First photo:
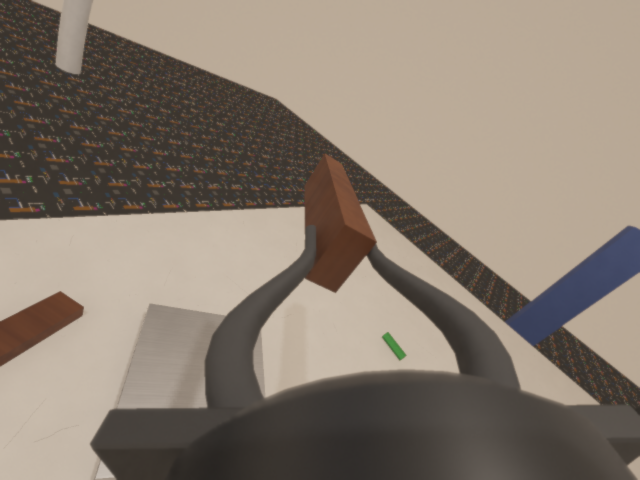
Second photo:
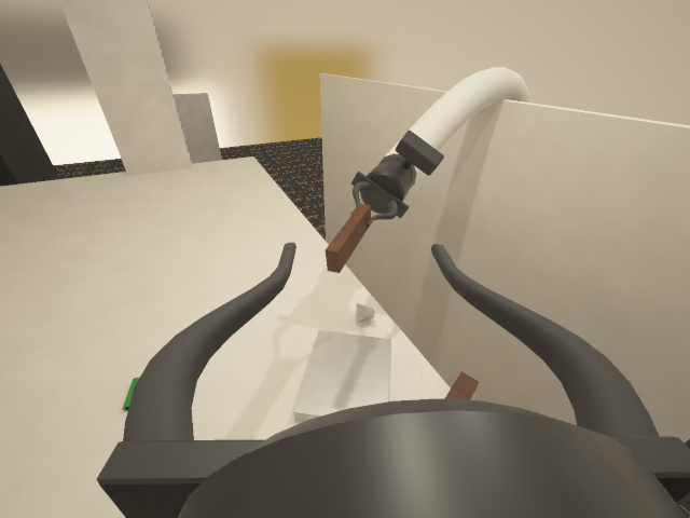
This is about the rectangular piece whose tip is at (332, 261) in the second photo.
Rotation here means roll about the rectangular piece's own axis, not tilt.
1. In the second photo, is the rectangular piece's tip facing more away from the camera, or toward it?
Toward
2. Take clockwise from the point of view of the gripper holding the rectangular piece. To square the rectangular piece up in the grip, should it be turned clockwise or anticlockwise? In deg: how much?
Anticlockwise, 30.6°
